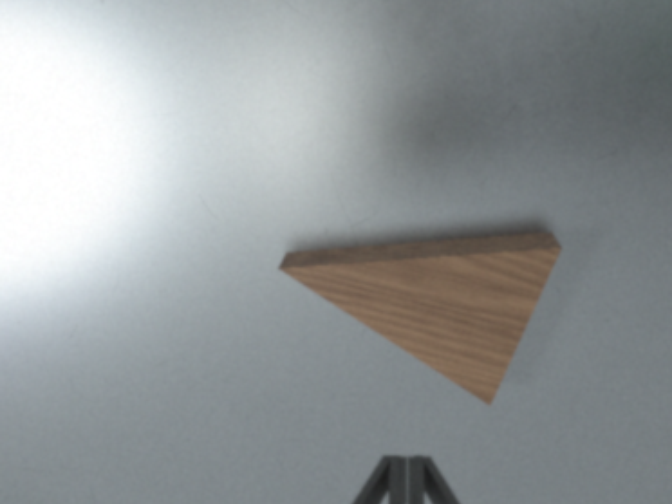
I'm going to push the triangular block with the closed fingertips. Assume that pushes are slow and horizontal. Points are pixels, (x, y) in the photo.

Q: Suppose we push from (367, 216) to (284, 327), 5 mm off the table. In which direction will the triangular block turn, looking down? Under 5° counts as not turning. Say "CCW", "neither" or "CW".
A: CCW
